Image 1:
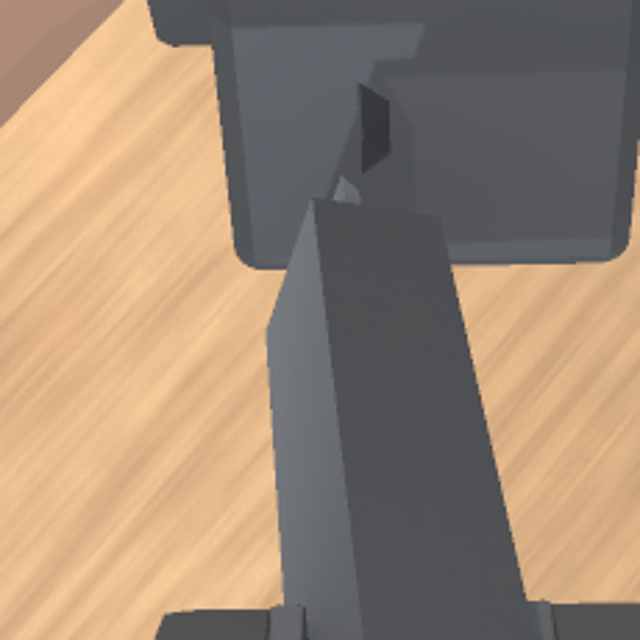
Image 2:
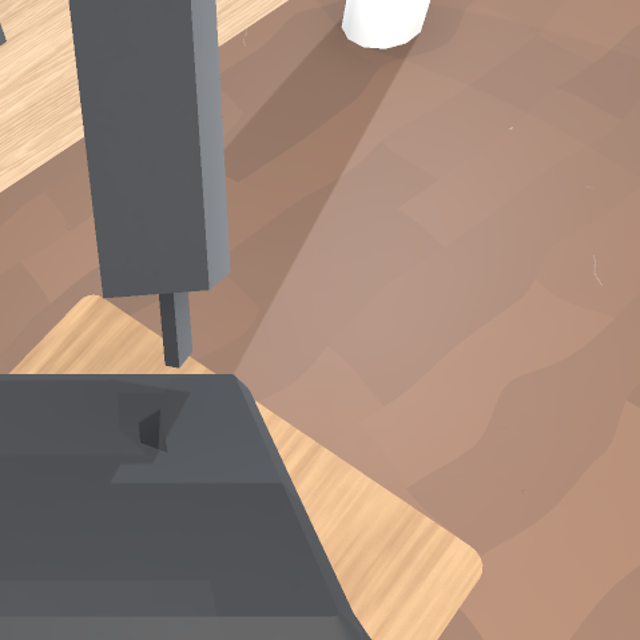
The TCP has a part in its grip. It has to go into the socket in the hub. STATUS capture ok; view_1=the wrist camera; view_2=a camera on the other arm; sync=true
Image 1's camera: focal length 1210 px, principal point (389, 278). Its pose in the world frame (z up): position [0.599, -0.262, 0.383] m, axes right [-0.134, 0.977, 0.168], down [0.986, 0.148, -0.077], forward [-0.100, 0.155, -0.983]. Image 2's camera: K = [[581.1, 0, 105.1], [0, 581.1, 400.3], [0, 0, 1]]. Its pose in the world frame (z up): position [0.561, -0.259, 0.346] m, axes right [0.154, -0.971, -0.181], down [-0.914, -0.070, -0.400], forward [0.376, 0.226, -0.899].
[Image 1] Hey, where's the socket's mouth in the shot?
(374, 128)
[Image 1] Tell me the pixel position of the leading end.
(340, 208)
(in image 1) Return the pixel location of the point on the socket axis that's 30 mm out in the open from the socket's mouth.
(369, 379)
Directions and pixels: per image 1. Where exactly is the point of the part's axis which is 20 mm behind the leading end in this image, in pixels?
(371, 429)
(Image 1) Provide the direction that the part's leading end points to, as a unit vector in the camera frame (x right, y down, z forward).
[-0.12, -0.70, 0.70]
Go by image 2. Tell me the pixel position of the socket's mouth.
(151, 429)
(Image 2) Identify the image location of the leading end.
(178, 360)
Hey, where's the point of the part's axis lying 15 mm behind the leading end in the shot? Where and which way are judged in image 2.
(164, 188)
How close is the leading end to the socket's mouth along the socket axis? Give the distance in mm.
5.2 mm
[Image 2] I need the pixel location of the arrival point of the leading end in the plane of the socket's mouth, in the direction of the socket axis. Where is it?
(174, 409)
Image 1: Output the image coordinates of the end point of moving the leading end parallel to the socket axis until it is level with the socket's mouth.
(342, 174)
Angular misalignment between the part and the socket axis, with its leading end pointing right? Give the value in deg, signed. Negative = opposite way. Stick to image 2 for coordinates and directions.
8
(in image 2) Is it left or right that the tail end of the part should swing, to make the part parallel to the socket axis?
right
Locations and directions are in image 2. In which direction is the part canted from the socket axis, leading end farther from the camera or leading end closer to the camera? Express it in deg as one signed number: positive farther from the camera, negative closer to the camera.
-12
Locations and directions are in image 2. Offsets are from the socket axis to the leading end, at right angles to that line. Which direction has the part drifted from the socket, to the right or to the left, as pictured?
It has drifted to the right.
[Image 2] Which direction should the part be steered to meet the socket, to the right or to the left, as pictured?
It should be steered to the left.
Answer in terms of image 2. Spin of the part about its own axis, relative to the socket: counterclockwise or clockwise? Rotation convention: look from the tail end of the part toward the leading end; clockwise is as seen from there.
clockwise
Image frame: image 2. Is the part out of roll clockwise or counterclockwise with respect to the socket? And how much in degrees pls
18° clockwise
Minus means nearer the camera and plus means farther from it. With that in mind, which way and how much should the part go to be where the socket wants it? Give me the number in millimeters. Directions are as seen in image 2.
-3.9 mm
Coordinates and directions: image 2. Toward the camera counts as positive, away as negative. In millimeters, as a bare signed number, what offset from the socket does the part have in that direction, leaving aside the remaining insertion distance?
-3.9
